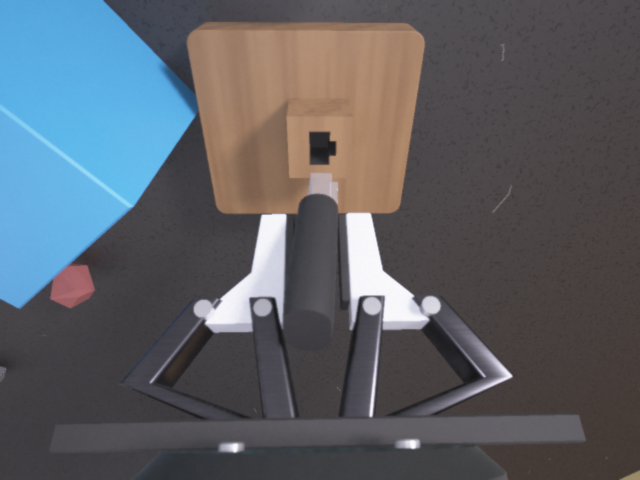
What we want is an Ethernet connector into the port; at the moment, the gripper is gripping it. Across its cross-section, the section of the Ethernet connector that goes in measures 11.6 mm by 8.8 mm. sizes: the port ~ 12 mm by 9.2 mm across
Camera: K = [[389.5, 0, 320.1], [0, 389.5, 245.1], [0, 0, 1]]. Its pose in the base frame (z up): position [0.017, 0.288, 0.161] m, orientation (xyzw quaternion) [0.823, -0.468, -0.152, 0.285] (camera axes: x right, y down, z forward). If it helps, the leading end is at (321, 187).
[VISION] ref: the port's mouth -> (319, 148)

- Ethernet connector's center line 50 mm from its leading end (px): (309, 308)
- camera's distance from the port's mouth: 13.6 cm
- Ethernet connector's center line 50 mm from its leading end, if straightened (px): (325, 294)
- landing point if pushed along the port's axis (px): (320, 172)

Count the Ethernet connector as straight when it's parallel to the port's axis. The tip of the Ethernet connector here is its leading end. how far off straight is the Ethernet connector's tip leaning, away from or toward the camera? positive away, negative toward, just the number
-6°

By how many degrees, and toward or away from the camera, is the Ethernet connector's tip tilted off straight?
6 degrees, toward the camera.

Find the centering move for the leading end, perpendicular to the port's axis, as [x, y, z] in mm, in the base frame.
[7.4, 4.9, 0.0]

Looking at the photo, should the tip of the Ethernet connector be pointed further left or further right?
It should be pointed further left.

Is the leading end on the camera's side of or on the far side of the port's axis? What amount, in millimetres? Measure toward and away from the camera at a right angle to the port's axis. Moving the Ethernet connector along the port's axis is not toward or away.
far side, 8.9 mm

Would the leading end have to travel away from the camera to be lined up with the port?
no

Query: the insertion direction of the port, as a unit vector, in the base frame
[0.00, 0.00, -1.00]

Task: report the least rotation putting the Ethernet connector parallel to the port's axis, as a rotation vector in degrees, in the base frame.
[1, 7, 0]
